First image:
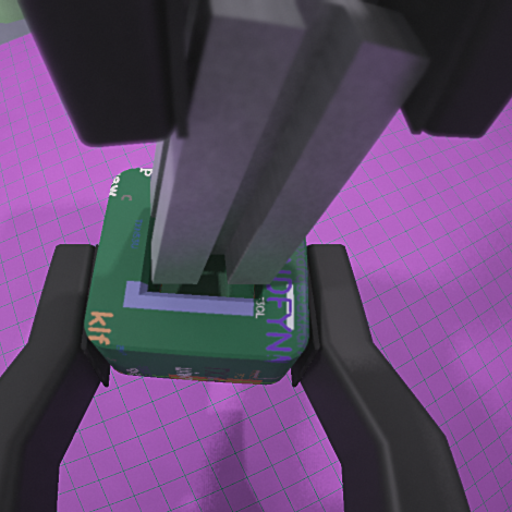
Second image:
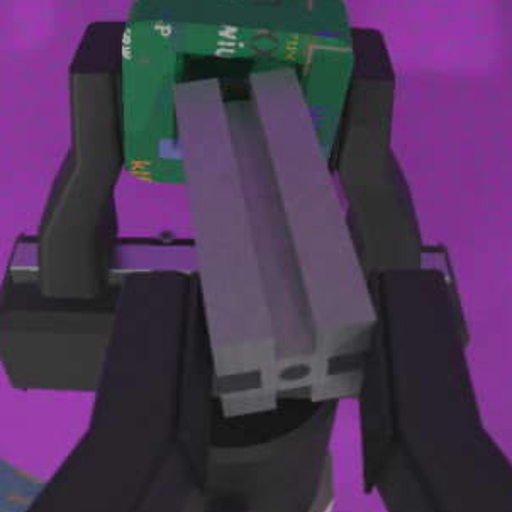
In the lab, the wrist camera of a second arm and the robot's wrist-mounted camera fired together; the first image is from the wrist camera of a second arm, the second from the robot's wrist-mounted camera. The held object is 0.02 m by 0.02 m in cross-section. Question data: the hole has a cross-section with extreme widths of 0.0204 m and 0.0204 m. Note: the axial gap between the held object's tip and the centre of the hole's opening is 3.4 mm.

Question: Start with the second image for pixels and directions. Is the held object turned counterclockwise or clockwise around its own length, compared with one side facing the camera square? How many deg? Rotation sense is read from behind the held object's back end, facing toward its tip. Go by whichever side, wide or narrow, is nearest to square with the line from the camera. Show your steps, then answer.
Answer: Across its tip, its midline runs from (179, 129) to (293, 113)
Square to the camera, that would run from (180, 134) to (293, 108)
So it's rolled about 6° clockwise
Final answer: clockwise, 6 deg

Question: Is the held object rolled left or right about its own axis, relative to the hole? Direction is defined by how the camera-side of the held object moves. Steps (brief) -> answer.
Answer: Across its tip, its midline runs from (179, 129) to (293, 113)
Matched to the hole, that would run from (178, 123) to (292, 119)
So it's rolled about 8° left
Final answer: left

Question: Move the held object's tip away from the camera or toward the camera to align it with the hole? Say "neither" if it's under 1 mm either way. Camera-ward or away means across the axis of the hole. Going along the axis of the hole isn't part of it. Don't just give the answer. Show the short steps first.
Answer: The second image: tip at (236, 120), hole at (238, 108)
The first image: tip at (207, 231), hole at (208, 241)
Let g be the gap along the axis, d the offset away from the second image's camera, and s the offset to the right in the second image
s ≈ -0.1 mm
In the second image it looks 2.2 mm out along the axis: 0.65 g + 0.76 d = 2.2
In the first image it looks 1.7 mm out along the axis: 0.49 g - 0.87 d - 0.01 s = 1.7
Solving: g = 3.4 mm, d = 0.0 mm
Final answer: neither

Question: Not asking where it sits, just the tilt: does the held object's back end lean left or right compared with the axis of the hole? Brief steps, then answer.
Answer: Tip at (236, 120)
30 mm back along its center line: (268, 257)
If it were straight, that would be at (229, 258)
The difference has a component of 38.8 px right
At about 6.91 px/mm, that's 38.8 / 6.91 = 5.6 mm
Its back end leans asin(5.6 / 30) = 11° that way, so its tip points left
Final answer: right
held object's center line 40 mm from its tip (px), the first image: (279, 47)
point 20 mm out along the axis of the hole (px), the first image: (209, 174)
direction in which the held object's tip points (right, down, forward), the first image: [-0.18, 0.44, 0.88]
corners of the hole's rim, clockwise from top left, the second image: (182, 57), (304, 68), (287, 154), (178, 145)
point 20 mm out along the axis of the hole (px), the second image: (233, 191)
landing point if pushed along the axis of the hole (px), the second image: (237, 108)
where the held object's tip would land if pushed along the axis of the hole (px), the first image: (207, 241)

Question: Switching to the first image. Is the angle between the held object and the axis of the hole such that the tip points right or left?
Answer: left

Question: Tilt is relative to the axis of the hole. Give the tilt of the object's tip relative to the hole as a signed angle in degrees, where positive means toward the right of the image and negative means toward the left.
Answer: -11°
